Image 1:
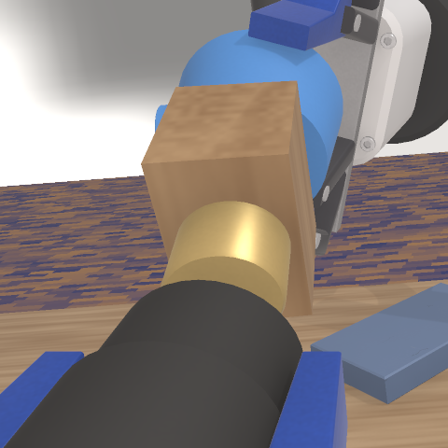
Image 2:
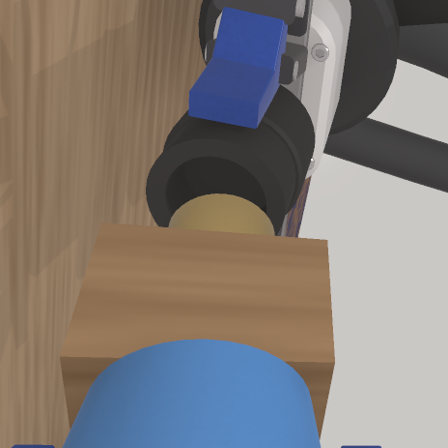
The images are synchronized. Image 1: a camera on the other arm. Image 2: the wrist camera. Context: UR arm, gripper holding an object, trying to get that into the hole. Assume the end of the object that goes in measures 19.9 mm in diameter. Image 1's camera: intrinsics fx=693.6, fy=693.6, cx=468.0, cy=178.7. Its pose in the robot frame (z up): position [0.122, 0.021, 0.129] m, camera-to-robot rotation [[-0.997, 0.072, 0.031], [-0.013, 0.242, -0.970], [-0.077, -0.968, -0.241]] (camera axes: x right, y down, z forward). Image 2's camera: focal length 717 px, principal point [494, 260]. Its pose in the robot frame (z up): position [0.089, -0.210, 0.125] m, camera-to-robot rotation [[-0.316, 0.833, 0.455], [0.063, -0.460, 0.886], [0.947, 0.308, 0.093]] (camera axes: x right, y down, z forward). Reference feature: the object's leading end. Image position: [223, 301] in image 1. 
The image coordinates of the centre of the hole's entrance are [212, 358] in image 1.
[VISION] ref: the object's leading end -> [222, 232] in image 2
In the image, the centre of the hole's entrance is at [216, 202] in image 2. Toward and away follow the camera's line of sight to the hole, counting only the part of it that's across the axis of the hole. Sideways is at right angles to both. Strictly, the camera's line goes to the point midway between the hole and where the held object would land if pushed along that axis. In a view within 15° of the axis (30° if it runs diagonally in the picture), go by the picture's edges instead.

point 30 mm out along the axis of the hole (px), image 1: [265, 259]
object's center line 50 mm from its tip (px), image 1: [253, 149]
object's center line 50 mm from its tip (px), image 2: [200, 441]
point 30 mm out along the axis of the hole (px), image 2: [175, 276]
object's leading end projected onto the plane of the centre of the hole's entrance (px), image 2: [234, 209]
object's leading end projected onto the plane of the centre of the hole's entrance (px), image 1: [201, 339]
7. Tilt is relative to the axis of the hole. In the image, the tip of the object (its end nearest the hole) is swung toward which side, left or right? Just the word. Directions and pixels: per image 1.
right
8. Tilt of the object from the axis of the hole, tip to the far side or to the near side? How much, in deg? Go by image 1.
far side, 3°
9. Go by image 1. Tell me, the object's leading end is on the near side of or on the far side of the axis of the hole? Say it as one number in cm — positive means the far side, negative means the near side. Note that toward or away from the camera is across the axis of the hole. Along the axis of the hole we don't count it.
-0.25
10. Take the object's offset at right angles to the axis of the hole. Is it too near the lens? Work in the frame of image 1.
Yes
